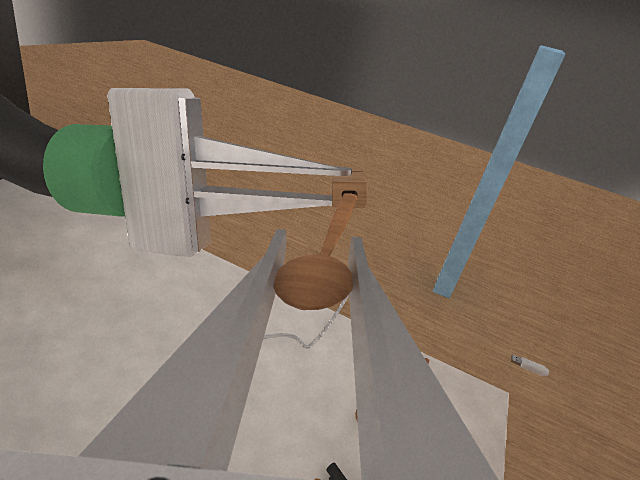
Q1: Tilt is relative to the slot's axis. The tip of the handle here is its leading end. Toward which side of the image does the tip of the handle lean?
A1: Right

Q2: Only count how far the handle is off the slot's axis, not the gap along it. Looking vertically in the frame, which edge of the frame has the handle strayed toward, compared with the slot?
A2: The top edge

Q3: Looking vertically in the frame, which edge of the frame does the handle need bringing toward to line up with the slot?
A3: The bottom edge

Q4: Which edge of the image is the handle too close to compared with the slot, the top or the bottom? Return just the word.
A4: top
